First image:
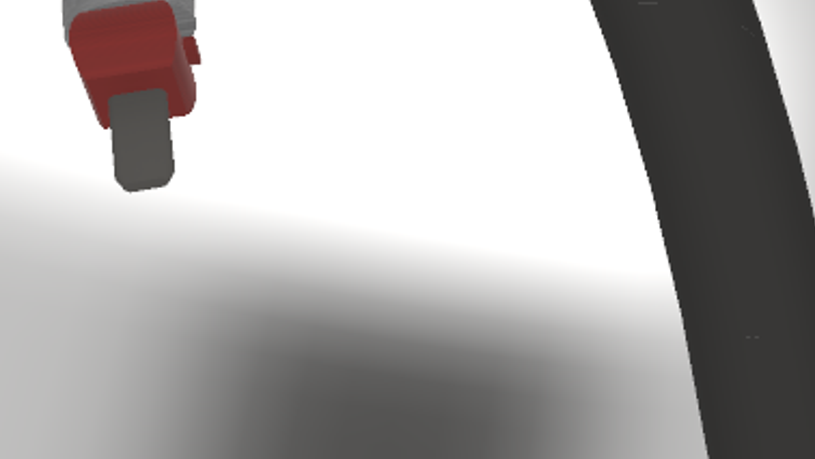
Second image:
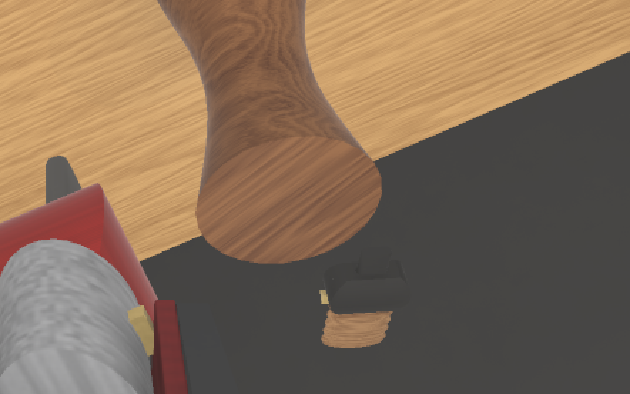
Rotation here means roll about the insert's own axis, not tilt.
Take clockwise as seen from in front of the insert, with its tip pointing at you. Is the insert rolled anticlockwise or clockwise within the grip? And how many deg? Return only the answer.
clockwise, 24.8 degrees

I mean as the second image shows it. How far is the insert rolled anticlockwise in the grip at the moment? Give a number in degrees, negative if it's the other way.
24.8

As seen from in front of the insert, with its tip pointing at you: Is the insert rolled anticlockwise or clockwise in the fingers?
clockwise
